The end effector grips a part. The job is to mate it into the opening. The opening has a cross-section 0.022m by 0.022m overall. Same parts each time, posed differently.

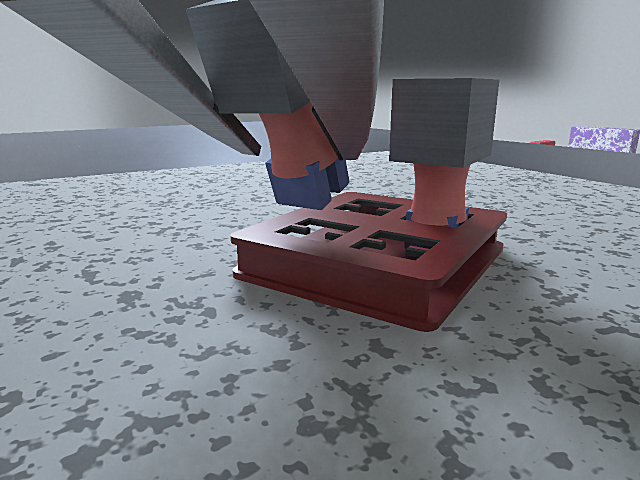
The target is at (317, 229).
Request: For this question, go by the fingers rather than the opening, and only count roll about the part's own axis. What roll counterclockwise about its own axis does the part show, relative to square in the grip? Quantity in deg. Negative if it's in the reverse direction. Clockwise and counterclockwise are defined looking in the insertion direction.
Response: -13
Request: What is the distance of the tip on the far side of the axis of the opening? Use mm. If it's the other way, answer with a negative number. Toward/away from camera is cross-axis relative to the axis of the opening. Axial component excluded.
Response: -2.4
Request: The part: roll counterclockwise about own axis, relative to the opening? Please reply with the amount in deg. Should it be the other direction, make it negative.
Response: -1
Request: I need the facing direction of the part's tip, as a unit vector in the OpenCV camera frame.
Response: [0.19, 0.82, 0.53]

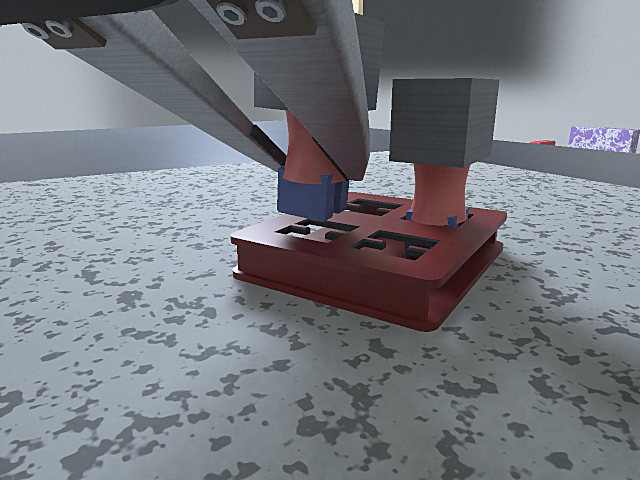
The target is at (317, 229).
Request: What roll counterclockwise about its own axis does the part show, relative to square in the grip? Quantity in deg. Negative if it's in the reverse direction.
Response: 0
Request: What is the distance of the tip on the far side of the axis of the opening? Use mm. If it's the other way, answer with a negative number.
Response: 2.6
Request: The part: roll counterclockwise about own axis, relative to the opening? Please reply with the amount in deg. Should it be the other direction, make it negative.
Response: 6
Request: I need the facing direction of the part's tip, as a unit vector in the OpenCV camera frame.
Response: [-0.06, 0.94, 0.35]

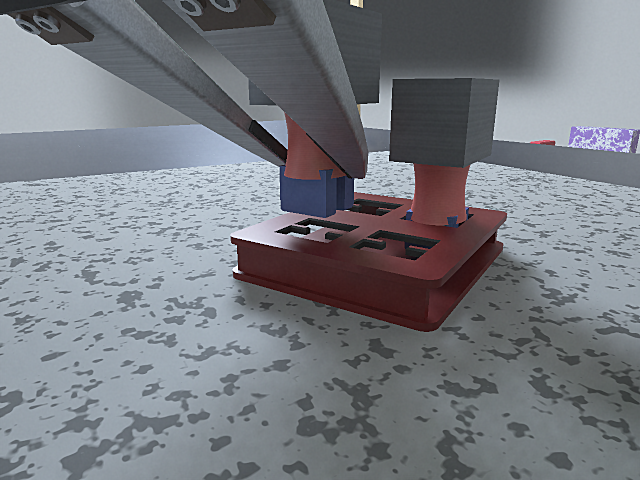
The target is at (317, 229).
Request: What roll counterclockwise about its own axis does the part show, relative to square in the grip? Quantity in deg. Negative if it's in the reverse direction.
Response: 0
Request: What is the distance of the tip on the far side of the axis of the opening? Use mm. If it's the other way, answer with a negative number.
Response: 0.0
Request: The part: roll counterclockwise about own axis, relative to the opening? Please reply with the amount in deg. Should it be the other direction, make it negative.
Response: 0
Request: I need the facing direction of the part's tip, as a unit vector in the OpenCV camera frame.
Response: [0.00, 0.95, 0.31]

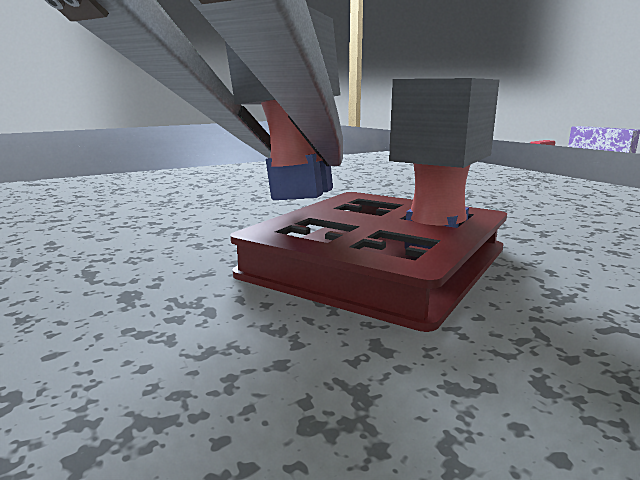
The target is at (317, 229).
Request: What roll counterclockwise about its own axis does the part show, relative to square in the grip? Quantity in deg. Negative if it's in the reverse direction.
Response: 13
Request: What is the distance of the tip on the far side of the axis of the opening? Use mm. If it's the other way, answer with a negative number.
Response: 18.3
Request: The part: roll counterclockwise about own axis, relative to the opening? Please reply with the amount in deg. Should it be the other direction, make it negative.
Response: 13
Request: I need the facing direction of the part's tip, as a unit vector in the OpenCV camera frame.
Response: [0.12, 0.96, 0.25]

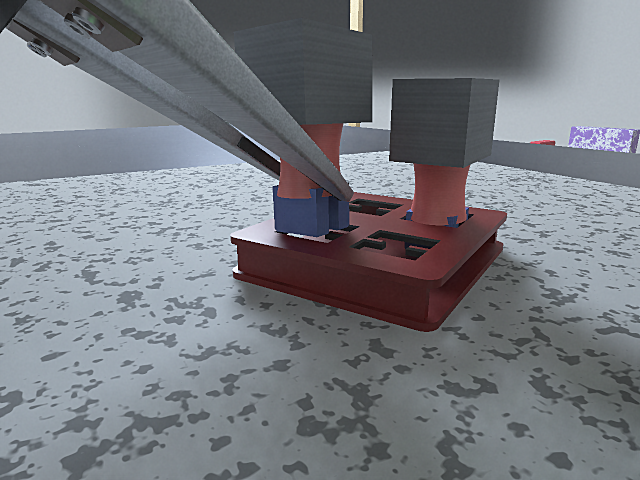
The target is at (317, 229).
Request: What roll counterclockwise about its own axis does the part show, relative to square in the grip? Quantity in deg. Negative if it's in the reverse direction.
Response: 15
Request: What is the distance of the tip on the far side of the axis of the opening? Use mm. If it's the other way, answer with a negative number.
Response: -3.4
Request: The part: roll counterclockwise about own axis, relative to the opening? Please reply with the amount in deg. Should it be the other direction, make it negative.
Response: -4
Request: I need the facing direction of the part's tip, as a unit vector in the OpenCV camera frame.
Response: [0.03, 0.97, 0.24]

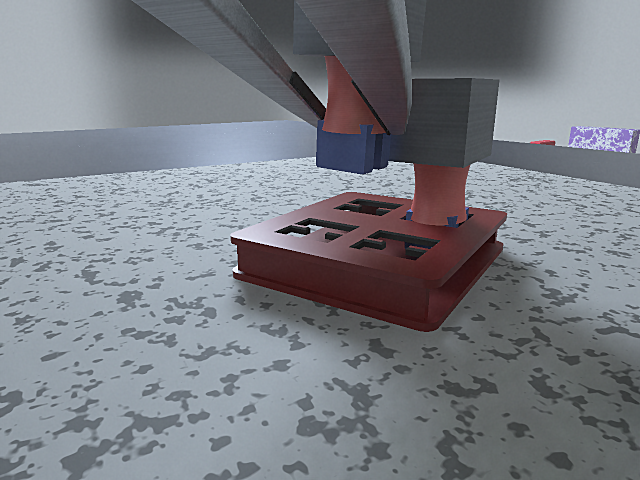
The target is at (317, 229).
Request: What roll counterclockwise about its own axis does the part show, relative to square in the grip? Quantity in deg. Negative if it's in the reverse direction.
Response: 0
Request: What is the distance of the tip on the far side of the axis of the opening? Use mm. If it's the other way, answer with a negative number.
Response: 3.6
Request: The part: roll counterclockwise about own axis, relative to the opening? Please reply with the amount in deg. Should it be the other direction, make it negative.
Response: 0
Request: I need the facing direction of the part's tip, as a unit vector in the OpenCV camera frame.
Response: [-0.04, 0.94, 0.33]

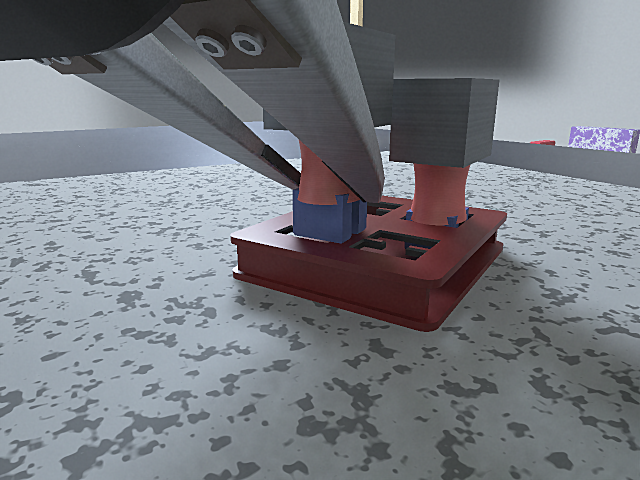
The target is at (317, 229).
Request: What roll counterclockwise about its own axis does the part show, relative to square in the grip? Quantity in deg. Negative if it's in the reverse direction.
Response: 3
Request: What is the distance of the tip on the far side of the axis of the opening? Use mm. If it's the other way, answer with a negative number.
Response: -5.9
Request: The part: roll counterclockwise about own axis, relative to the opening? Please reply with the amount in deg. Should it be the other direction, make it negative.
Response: 3
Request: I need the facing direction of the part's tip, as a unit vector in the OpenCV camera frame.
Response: [0.00, 0.95, 0.31]

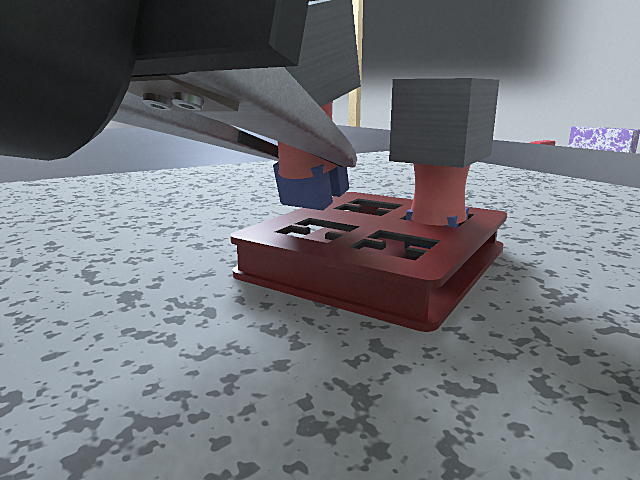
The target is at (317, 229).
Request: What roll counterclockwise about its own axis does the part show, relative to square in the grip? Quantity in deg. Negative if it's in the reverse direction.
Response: 0
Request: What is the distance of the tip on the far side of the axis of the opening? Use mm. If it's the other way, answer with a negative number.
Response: 9.6
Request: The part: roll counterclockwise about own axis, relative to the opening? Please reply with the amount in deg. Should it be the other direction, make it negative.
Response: 0
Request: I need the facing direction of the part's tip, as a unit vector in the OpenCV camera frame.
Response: [0.14, 0.87, 0.48]
